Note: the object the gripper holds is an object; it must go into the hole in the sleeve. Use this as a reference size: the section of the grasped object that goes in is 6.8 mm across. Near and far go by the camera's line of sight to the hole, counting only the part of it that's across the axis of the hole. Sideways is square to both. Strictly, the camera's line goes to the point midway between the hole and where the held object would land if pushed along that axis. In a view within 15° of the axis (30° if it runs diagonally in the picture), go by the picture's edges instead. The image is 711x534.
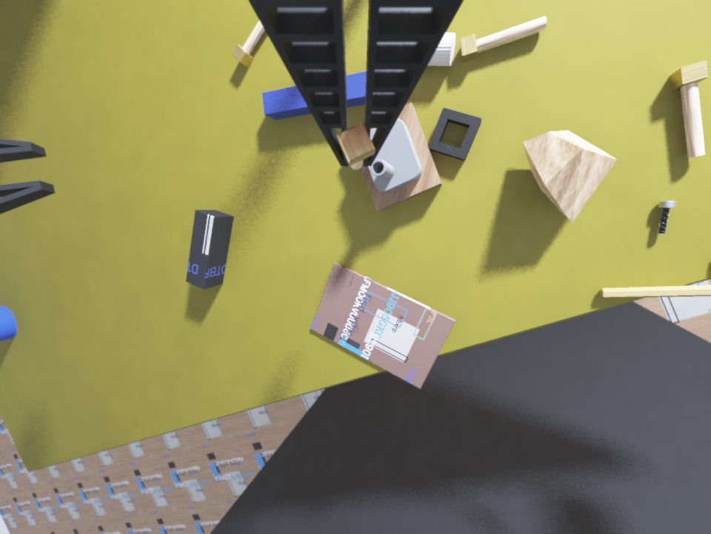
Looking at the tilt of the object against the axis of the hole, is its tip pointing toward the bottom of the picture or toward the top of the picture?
Down
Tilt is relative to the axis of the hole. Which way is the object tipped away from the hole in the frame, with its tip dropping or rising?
dropping
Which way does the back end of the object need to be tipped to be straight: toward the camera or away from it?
The back end needs to be tipped away from the camera.
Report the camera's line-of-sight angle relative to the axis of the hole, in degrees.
17°
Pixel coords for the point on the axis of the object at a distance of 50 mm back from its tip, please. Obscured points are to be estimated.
[356, 142]
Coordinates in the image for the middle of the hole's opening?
[378, 167]
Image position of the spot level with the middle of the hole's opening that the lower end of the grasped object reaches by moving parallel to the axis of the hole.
[374, 171]
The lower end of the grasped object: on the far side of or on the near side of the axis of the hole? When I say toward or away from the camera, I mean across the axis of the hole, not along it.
Far side
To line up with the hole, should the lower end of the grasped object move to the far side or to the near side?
Near side
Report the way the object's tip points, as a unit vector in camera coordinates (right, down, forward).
[0.00, -0.18, 0.98]
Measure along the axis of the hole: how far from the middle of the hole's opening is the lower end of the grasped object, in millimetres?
36.6 mm
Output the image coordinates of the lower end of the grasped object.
[356, 163]
